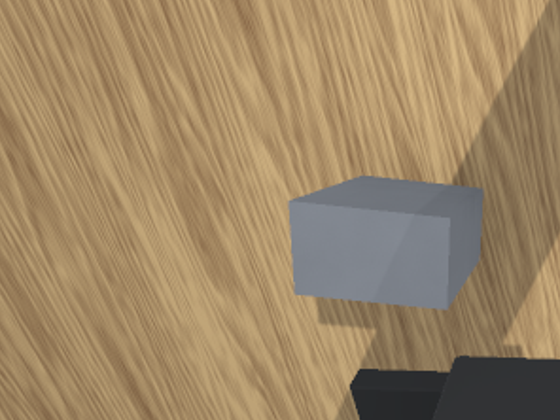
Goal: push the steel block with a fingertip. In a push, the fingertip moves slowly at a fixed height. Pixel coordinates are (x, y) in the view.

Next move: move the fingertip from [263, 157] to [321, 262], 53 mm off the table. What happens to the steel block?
It slides, and turns counterclockwise by about 15° (seen from above).
